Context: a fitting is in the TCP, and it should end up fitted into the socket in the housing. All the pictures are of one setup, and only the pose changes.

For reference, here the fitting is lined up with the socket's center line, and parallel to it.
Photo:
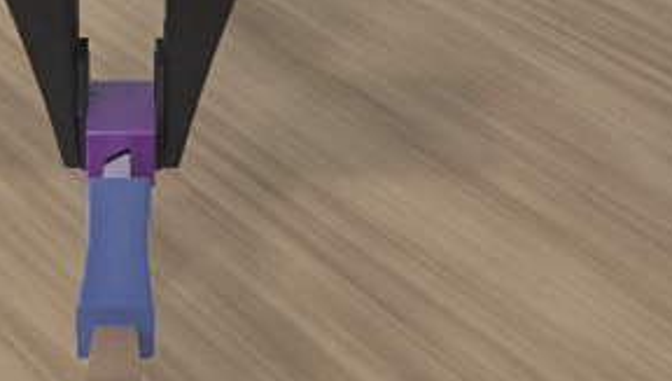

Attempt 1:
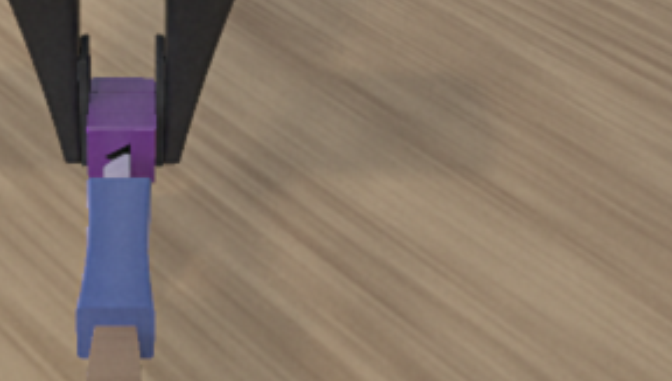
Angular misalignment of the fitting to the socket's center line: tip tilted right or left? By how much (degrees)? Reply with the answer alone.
0°
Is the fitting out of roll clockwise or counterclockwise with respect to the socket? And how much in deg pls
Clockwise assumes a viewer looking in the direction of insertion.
0°
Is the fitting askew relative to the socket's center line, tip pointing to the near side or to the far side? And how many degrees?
0°
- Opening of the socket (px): (121, 156)
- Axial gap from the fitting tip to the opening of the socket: 1.7 mm

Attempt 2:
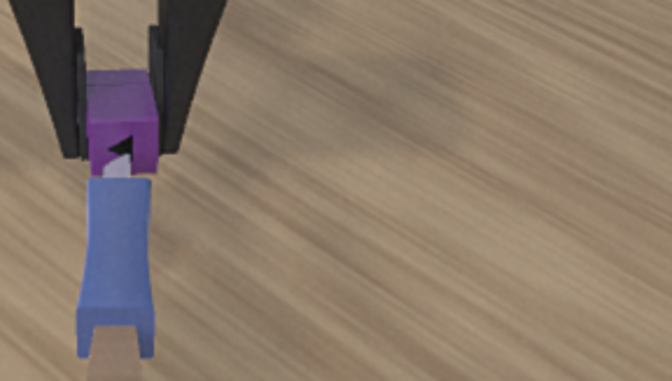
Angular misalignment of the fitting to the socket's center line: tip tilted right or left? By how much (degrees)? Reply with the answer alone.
5° right
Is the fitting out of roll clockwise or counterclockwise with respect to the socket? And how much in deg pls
0°
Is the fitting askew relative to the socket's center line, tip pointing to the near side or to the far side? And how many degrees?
1° to the far side
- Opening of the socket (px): (124, 148)
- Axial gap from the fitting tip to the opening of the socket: 1.4 mm

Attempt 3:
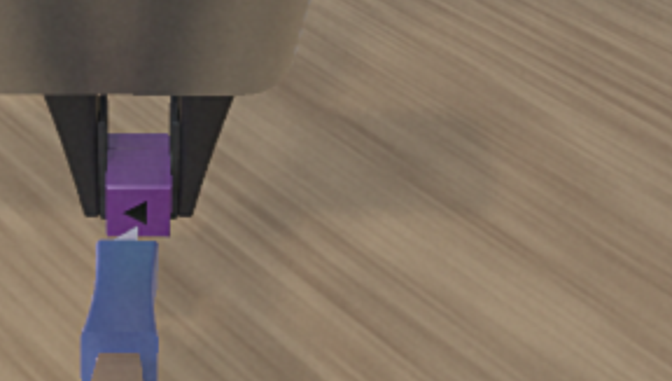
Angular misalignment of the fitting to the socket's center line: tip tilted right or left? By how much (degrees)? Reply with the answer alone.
1° right
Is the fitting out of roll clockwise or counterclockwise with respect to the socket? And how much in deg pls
0°
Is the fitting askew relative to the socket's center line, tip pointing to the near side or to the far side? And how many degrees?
12° to the far side
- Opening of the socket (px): (138, 213)
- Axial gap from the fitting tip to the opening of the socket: 6.7 mm

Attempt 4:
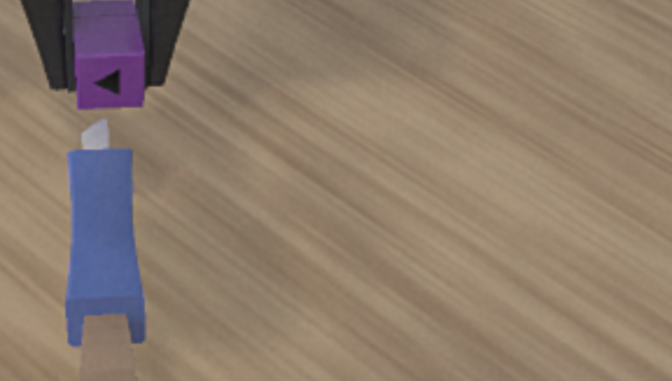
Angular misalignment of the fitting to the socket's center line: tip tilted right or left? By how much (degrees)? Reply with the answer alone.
3° right
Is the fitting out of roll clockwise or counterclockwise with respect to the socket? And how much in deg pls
1° counterclockwise
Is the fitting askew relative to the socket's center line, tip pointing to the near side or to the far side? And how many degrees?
0°
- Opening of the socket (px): (110, 82)
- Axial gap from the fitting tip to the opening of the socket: 10.6 mm

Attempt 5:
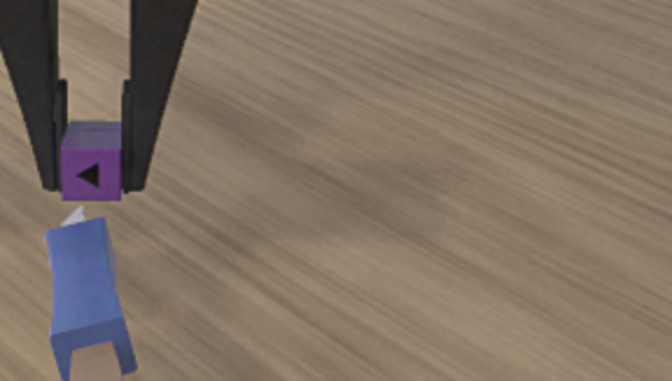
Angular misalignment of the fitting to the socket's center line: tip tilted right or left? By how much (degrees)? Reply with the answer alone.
7° left
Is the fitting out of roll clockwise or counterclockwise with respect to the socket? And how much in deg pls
13° counterclockwise
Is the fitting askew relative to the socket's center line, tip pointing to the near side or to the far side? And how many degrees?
1° to the near side
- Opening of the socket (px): (90, 175)
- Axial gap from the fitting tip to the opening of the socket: 24.7 mm

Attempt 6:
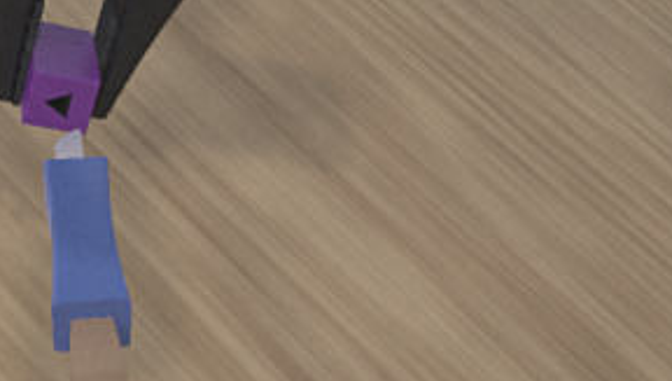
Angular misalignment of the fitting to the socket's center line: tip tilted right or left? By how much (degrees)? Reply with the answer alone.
0°
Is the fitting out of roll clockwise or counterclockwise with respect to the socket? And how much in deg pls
15° counterclockwise
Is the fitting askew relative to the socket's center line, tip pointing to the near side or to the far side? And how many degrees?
0°
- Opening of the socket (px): (60, 104)
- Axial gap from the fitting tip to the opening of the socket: 11.7 mm

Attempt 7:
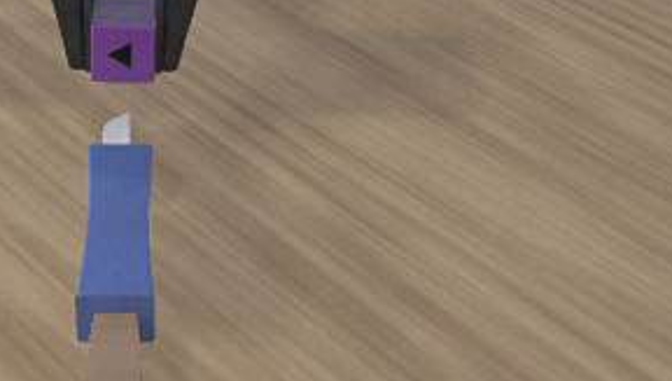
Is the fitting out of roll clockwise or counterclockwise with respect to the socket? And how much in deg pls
1° counterclockwise
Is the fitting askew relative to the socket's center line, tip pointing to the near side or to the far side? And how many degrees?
10° to the near side
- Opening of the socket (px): (123, 55)
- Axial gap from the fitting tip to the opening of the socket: 23.6 mm
